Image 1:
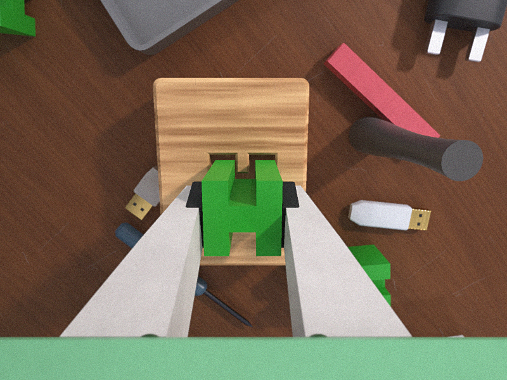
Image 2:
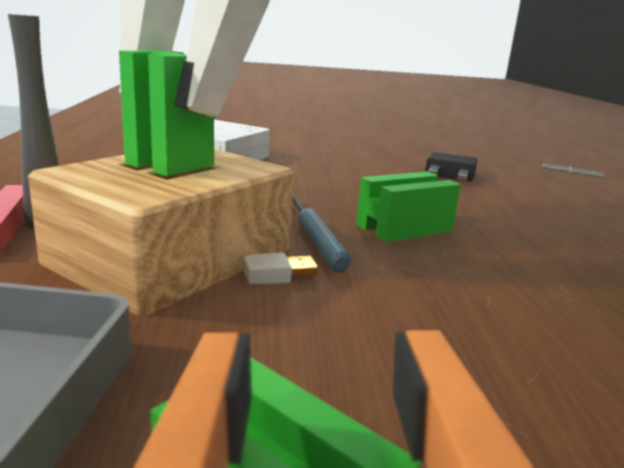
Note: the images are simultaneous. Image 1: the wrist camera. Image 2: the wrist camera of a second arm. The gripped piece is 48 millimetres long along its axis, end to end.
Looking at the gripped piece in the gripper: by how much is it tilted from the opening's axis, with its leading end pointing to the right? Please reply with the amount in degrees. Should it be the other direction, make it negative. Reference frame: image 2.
0.0
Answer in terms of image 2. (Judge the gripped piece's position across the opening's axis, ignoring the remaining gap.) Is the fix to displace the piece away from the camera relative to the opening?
No
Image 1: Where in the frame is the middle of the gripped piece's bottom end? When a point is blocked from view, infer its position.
[245, 188]
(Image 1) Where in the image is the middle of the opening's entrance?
[242, 187]
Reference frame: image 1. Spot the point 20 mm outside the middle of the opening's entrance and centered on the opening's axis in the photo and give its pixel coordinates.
[241, 197]
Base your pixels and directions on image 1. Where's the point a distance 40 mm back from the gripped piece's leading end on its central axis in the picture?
[243, 212]
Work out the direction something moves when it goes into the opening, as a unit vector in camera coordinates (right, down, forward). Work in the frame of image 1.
[0.00, -0.23, 0.97]
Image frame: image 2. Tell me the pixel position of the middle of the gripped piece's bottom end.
[170, 164]
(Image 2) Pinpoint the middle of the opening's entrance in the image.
[170, 165]
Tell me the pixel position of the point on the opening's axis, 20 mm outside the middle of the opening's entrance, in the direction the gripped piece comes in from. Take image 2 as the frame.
[169, 121]
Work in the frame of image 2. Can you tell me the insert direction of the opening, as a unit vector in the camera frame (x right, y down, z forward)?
[-0.07, 0.93, 0.36]
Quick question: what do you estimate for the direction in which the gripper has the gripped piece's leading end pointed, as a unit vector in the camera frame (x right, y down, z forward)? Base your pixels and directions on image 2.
[-0.07, 0.93, 0.36]
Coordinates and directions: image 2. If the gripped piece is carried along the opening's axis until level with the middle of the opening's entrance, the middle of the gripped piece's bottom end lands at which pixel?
[170, 164]
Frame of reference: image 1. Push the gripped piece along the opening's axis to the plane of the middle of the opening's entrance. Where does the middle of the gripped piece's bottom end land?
[245, 188]
